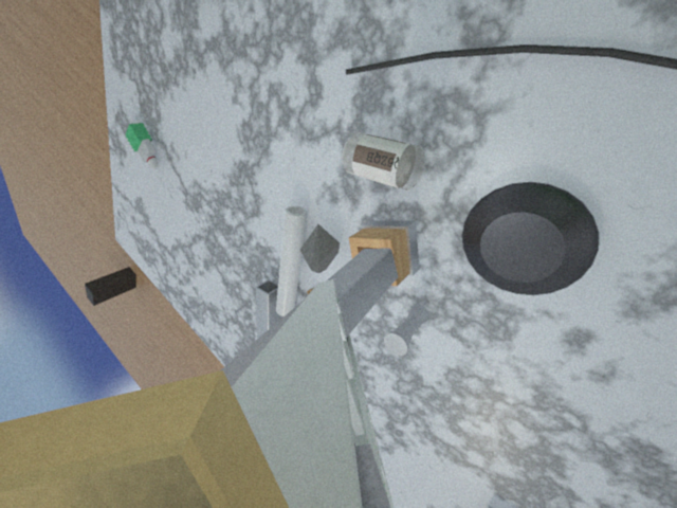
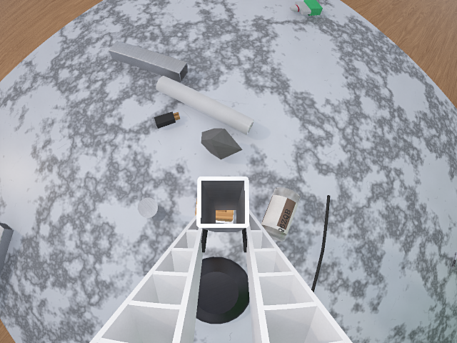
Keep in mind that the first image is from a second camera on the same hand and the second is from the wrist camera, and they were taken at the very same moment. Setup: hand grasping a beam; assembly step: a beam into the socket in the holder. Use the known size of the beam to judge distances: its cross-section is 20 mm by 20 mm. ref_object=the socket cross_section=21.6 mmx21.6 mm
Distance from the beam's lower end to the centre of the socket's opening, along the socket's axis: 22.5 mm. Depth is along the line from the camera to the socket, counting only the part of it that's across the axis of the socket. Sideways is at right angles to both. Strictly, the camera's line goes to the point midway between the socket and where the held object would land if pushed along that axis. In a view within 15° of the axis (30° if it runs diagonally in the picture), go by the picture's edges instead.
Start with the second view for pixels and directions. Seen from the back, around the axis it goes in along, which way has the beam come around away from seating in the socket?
Counterclockwise
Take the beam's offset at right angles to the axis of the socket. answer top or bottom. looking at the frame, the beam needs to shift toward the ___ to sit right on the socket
top
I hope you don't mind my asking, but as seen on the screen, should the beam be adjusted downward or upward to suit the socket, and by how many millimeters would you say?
Upward, 21.1 mm
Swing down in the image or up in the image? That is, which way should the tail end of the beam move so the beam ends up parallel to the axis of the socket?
up
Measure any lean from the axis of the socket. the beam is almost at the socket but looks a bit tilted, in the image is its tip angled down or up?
its tip is angled up.
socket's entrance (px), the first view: [372, 261]
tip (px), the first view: [380, 263]
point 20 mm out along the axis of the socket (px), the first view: [356, 273]
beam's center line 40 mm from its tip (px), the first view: [345, 297]
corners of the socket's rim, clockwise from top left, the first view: [356, 246], [383, 248], [387, 277], [361, 273]
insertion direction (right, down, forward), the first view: [0.58, -0.37, 0.73]
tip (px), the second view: [225, 220]
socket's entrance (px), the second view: [215, 199]
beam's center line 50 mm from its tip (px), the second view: [225, 215]
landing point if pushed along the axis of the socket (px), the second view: [224, 222]
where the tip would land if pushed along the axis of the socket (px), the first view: [396, 250]
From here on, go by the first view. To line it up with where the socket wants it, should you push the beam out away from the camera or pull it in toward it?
Push out
